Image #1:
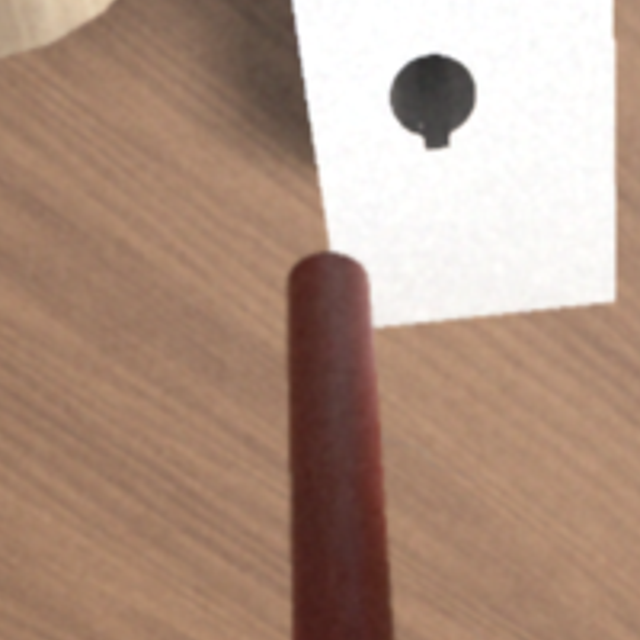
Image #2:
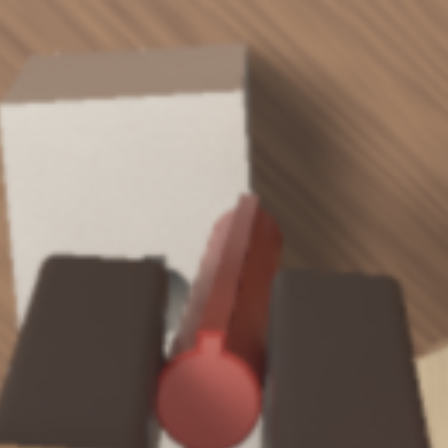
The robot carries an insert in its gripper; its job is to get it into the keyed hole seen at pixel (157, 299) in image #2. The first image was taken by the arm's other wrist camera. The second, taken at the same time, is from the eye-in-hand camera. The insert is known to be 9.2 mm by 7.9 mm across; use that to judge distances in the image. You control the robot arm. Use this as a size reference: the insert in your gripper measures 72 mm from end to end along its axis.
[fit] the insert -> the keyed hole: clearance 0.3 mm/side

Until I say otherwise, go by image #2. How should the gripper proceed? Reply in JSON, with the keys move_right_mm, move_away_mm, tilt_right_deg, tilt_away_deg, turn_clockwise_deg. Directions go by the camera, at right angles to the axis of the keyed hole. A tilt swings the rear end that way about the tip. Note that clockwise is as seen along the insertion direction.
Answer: {"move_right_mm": -9.1, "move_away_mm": 12.4, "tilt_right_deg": 2, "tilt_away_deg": 7, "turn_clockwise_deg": -7}
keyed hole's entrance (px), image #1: (432, 96)
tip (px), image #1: (328, 282)
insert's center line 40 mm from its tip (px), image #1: (342, 617)
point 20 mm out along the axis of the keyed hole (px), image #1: (442, 204)
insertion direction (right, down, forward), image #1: [0.01, -0.69, 0.72]
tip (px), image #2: (246, 240)
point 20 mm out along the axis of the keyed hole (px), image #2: (147, 359)
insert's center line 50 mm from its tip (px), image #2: (222, 339)
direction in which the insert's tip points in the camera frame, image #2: [0.09, -0.09, 0.99]
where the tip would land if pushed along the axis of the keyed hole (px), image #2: (247, 208)
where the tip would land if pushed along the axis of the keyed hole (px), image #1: (328, 211)
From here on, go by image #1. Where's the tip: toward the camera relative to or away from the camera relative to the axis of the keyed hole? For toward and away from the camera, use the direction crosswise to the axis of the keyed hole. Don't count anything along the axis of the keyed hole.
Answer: away
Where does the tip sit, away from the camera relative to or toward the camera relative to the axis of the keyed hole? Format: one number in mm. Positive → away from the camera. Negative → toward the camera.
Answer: +11.4
